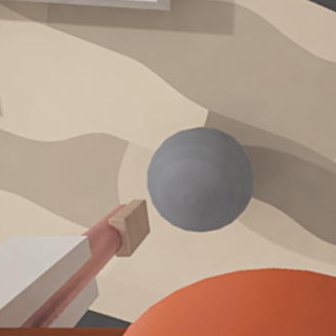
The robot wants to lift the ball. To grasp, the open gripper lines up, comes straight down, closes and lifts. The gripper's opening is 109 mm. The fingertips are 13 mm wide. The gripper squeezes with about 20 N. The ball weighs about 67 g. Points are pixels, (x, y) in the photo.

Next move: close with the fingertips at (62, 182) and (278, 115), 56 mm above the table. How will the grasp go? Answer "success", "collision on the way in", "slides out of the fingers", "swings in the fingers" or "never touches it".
never touches it
